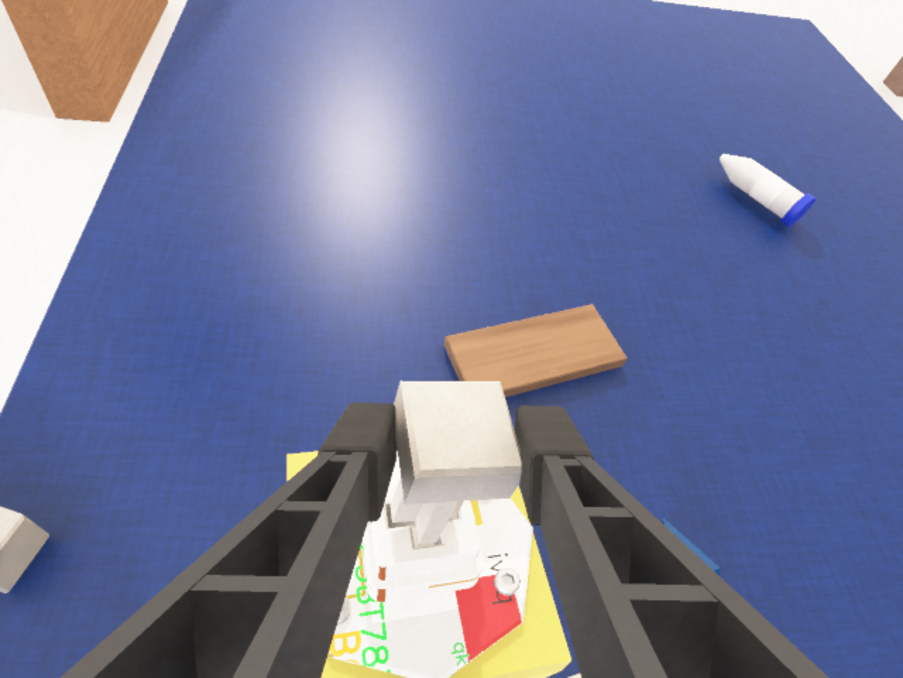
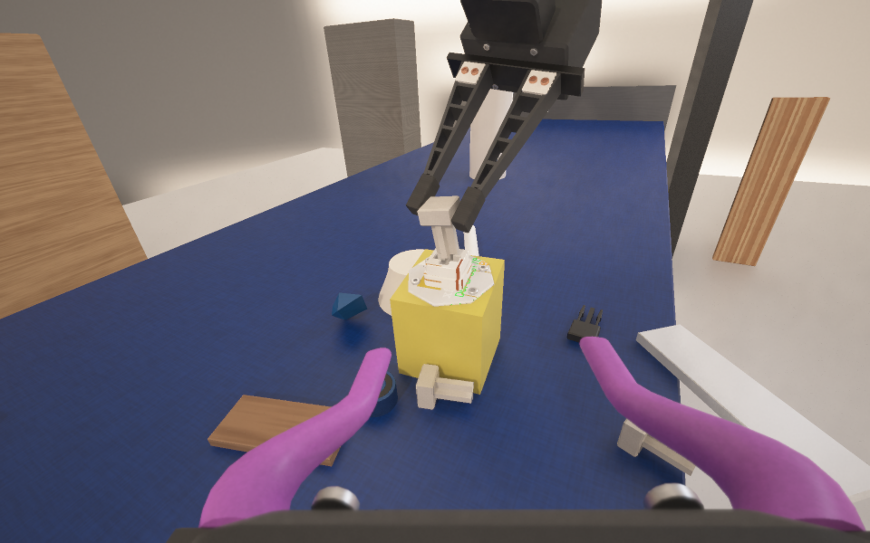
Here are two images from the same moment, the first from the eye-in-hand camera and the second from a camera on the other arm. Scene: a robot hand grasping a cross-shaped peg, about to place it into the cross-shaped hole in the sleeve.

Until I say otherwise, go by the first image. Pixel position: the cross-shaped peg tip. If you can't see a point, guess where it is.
[422, 511]
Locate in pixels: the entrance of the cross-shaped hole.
[422, 510]
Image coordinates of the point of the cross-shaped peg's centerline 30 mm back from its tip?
[452, 445]
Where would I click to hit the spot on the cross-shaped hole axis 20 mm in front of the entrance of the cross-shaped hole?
[429, 468]
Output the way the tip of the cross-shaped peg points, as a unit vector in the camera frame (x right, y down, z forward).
[-0.24, 0.67, 0.71]
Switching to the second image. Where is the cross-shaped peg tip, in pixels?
[448, 252]
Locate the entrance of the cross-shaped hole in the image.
[447, 257]
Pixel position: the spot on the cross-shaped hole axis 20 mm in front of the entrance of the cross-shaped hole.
[445, 232]
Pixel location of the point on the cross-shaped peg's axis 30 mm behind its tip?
[440, 214]
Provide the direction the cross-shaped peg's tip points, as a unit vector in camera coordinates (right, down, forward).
[0.19, 0.83, 0.52]
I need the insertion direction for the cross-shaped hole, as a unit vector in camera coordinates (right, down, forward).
[0.09, 0.80, 0.59]
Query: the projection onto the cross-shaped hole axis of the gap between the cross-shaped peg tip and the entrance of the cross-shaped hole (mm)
2.7 mm
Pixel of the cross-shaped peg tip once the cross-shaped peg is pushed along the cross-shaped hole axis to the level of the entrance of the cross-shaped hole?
[448, 255]
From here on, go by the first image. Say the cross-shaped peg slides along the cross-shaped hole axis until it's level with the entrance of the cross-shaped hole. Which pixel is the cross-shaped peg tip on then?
[422, 516]
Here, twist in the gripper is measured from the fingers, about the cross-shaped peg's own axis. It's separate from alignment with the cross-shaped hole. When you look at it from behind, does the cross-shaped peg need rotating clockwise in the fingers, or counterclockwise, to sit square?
clockwise
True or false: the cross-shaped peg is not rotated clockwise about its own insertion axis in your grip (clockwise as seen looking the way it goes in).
True
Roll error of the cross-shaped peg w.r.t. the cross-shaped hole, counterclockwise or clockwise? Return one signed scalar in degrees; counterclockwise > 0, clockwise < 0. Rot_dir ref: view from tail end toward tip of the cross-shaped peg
-1
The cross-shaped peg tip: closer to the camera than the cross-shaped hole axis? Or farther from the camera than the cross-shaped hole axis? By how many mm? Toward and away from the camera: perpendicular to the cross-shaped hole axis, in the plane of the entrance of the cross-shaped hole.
closer, 1.8 mm
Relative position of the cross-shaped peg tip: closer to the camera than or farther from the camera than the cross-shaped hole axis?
closer
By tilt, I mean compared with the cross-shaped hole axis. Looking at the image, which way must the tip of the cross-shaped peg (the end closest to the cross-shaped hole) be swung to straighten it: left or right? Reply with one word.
right
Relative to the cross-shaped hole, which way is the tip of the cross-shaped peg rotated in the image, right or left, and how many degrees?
Left, 7 degrees
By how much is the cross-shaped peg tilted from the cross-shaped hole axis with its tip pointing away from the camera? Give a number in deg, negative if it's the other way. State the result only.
-1
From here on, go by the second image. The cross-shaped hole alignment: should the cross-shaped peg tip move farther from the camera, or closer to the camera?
closer
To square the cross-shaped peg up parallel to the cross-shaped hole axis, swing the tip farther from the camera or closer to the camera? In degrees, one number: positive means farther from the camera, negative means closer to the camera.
4
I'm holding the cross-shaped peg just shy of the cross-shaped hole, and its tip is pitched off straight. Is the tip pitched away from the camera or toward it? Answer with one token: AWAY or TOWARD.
TOWARD
